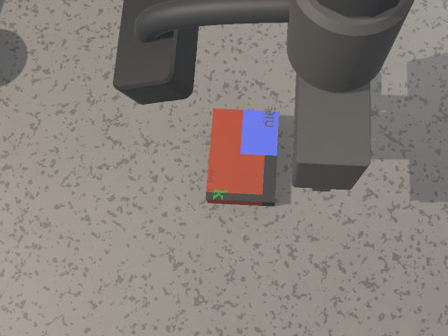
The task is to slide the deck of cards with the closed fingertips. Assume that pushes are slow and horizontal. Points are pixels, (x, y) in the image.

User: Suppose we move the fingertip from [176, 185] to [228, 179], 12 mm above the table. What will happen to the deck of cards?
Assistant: It slides, and turns counterclockwise by about 10° (seen from above).
